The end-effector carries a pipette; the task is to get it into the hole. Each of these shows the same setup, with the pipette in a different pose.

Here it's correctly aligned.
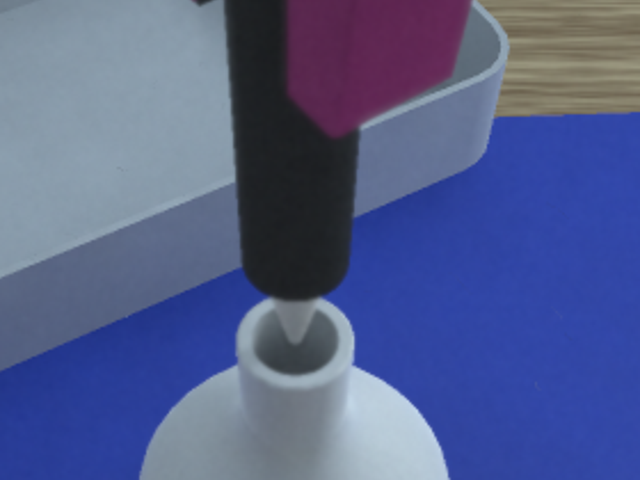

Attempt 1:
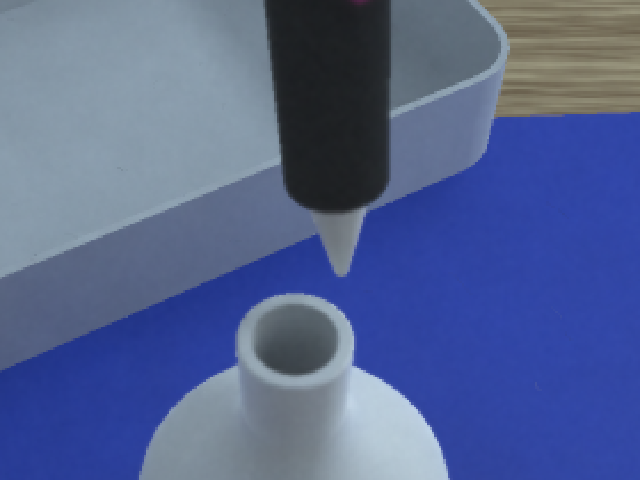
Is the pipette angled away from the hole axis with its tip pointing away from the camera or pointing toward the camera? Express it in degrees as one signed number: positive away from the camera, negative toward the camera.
-5
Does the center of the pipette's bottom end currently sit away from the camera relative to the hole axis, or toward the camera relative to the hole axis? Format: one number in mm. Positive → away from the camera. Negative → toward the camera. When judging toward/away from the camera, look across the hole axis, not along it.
+11
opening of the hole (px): (295, 339)
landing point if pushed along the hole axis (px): (340, 285)
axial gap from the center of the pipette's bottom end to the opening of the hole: 3 mm

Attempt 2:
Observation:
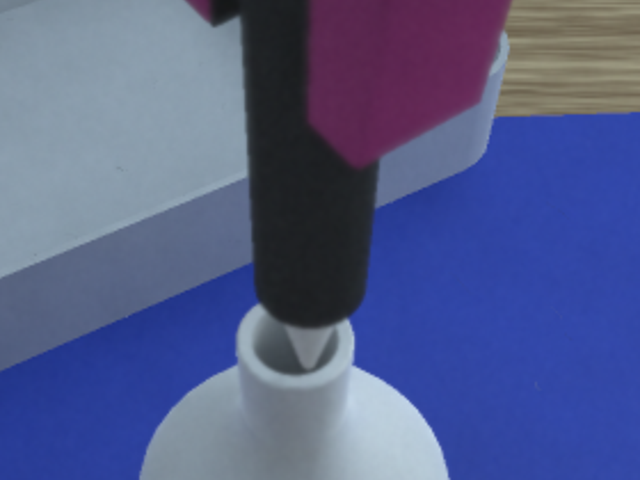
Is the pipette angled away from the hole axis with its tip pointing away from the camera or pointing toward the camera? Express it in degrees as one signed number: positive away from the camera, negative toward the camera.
0
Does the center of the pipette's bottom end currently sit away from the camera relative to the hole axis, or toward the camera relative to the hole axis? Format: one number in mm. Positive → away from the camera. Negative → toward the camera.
-6
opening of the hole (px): (295, 339)
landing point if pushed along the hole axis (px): (308, 371)
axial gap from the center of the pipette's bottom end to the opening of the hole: 2 mm

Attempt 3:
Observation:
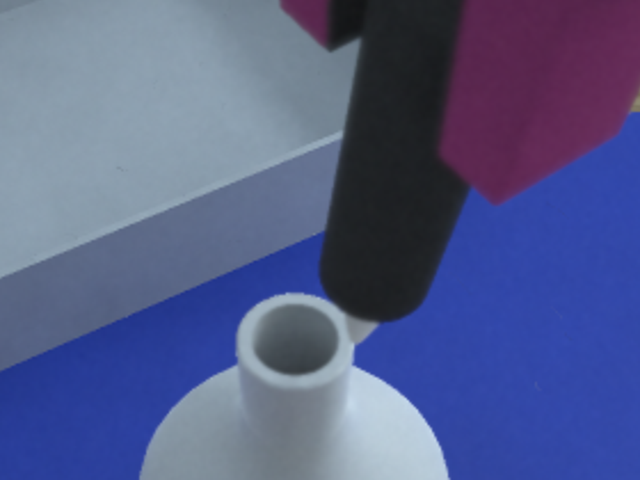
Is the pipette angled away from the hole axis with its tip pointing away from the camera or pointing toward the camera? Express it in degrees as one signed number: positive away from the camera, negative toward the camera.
+8
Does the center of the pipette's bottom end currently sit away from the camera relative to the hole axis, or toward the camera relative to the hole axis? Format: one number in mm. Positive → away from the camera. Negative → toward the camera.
-3
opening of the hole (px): (295, 339)
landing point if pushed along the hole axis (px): (354, 357)
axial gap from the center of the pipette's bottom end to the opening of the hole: 5 mm

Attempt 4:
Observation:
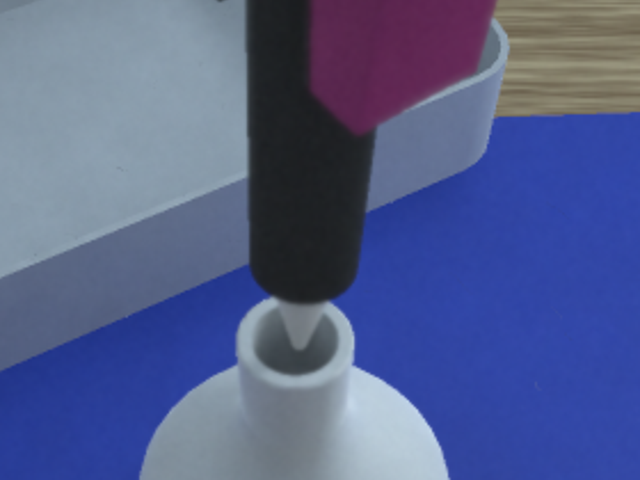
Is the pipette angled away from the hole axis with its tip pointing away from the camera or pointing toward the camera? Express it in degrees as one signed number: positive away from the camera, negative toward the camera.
-1
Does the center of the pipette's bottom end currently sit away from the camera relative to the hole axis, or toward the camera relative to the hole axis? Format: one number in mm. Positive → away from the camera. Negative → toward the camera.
-2
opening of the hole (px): (295, 339)
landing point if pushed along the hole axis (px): (299, 349)
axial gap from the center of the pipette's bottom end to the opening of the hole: 1 mm

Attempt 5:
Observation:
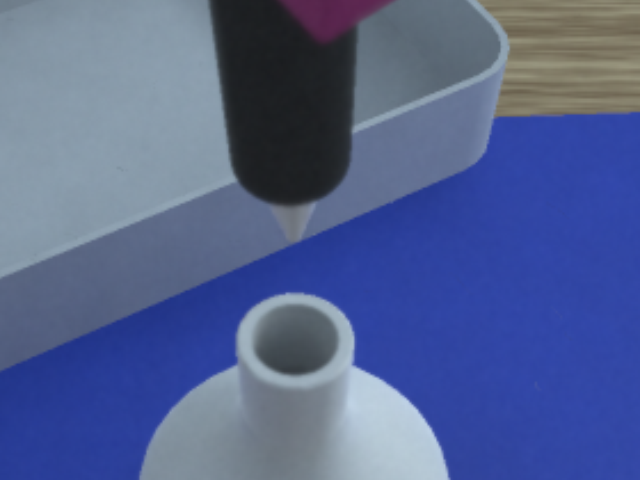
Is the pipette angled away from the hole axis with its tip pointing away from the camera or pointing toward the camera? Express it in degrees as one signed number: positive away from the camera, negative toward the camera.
+10
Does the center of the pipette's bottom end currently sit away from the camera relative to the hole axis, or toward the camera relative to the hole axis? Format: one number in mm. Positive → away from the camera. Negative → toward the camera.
+5
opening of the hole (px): (295, 339)
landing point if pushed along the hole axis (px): (293, 313)
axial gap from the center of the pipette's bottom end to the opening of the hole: 17 mm

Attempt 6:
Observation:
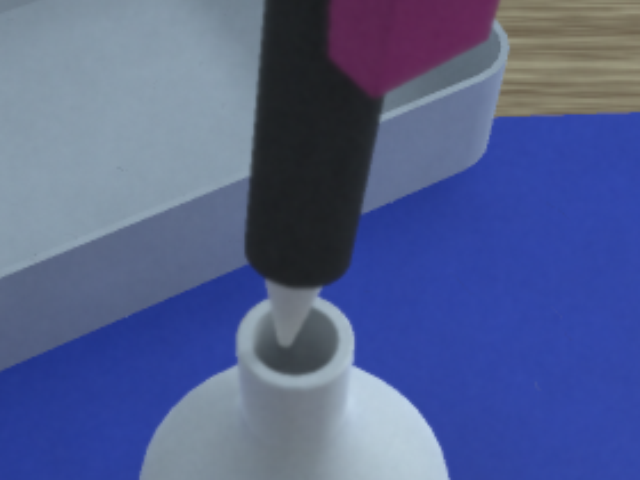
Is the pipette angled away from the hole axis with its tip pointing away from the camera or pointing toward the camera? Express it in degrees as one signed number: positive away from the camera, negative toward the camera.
-7
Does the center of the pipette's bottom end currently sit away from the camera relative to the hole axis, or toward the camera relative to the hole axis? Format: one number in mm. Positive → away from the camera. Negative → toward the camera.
-1
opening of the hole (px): (295, 339)
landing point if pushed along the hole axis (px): (285, 344)
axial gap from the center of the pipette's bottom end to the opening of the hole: 1 mm

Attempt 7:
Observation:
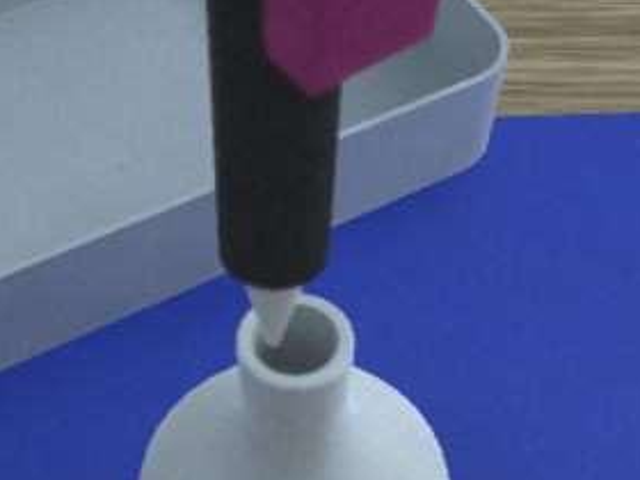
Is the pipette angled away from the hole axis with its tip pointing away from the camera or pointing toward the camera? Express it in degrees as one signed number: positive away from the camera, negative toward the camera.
-5
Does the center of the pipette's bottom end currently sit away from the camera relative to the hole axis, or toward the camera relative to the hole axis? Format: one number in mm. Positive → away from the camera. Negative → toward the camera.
-3
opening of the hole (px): (295, 339)
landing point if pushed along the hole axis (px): (273, 353)
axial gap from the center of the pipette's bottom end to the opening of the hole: 3 mm
